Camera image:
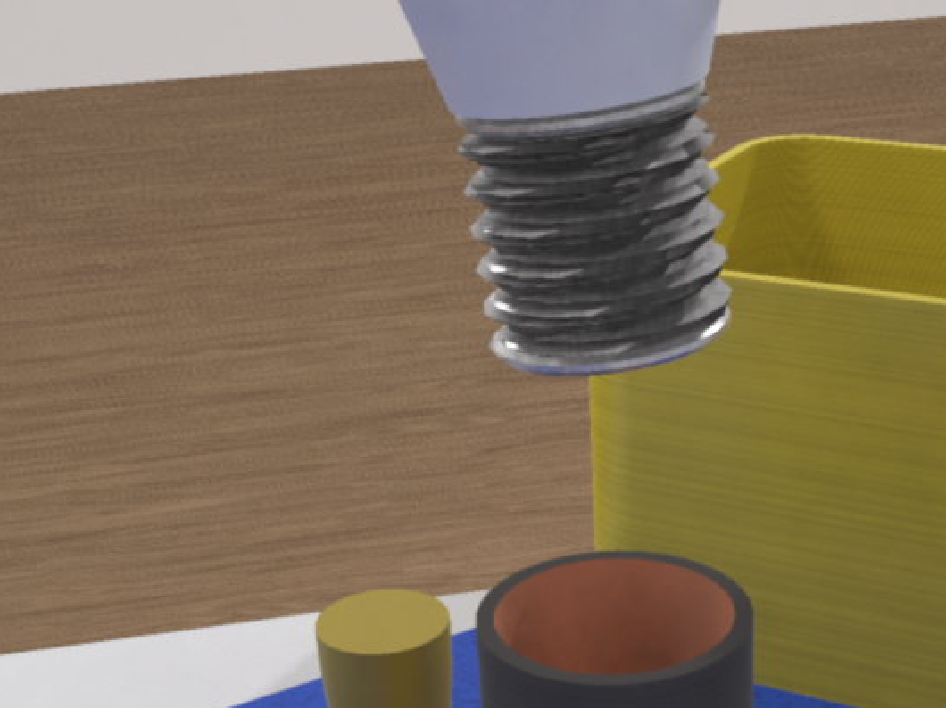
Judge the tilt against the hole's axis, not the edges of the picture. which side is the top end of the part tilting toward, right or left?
left

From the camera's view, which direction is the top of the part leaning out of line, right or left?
Left

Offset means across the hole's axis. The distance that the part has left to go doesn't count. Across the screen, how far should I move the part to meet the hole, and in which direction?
0.7 mm to the left

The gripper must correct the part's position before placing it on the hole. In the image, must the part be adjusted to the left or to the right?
To the left

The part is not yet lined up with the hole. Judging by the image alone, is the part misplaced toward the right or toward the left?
Toward the right

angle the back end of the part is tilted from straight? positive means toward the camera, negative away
-3°
